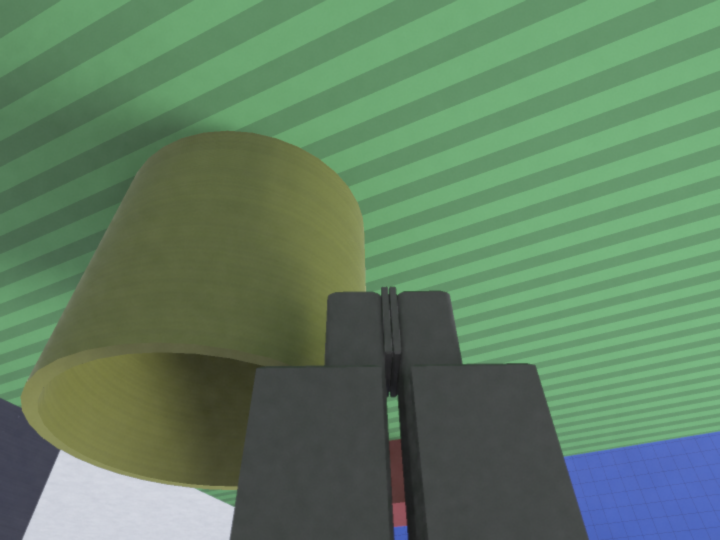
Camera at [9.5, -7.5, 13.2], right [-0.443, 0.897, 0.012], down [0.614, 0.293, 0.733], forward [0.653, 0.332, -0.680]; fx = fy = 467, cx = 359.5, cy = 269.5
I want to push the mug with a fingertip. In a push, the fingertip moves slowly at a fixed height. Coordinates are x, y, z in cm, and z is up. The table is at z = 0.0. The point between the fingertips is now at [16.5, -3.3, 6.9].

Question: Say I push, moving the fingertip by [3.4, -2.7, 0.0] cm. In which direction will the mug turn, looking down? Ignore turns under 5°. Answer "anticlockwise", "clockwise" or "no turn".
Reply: anticlockwise

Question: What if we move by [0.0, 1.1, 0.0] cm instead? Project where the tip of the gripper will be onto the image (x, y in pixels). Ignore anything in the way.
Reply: [431, 324]

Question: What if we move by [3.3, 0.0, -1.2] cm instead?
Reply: [326, 342]

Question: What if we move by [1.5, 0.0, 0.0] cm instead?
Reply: [356, 347]

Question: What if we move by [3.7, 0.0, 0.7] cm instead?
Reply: [321, 409]

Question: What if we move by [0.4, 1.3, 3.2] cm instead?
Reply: [445, 477]

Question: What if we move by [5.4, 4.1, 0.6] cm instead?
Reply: [420, 456]

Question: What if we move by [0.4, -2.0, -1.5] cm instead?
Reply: [299, 246]
